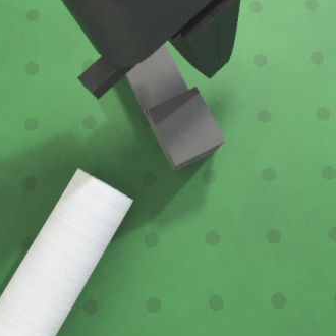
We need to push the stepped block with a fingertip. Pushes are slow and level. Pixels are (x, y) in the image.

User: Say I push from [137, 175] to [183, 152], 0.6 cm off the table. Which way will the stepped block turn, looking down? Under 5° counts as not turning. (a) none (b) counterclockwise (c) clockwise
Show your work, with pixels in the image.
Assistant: In the image, it goes mostly right.
The center of mass is at [172, 112].
The push's line passes below the center of mass.
Pushing right, below the center of mass, turns it counterclockwise.
Answer: b
